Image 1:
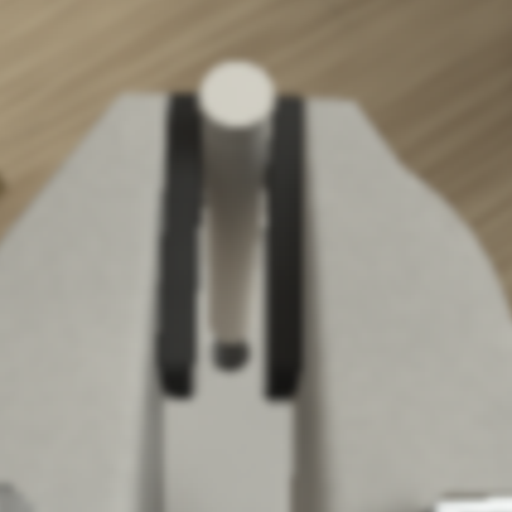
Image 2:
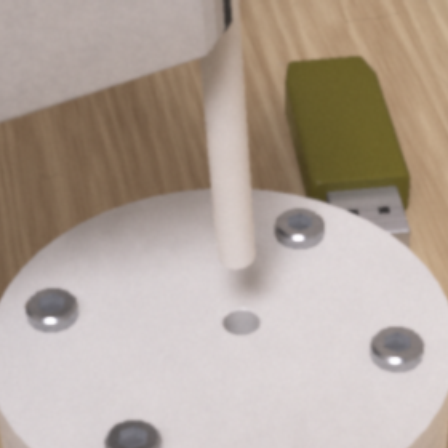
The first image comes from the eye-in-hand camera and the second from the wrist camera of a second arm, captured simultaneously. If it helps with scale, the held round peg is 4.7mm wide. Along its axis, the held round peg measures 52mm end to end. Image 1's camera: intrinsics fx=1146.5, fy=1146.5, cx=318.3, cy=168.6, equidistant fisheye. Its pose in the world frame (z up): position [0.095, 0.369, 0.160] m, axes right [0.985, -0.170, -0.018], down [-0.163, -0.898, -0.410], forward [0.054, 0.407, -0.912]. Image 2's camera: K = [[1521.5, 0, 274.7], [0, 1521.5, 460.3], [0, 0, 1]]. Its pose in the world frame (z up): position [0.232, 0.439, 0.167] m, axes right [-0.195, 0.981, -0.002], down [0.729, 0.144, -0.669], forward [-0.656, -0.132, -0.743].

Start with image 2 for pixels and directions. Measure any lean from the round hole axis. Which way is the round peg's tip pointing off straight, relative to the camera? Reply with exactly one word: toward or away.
away
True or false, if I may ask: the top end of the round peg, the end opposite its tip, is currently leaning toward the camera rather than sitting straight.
True
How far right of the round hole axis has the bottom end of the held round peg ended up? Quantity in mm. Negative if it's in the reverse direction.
-0.4
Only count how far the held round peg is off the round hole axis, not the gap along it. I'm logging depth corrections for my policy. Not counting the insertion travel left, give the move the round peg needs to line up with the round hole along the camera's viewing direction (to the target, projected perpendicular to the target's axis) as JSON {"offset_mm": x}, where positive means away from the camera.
{"offset_mm": 1.2}
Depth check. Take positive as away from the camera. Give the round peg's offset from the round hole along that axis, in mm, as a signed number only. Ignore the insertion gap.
-1.2
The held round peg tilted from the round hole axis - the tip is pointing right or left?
Right
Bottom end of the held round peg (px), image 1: (230, 322)
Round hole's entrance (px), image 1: (229, 352)
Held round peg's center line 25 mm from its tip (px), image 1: (232, 239)
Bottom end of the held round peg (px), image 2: (236, 255)
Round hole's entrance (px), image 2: (241, 321)
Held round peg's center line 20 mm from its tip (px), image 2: (226, 132)
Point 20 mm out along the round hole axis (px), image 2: (238, 200)
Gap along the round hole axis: 12.3 mm
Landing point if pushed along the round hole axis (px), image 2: (238, 327)
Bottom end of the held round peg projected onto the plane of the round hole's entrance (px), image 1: (240, 352)
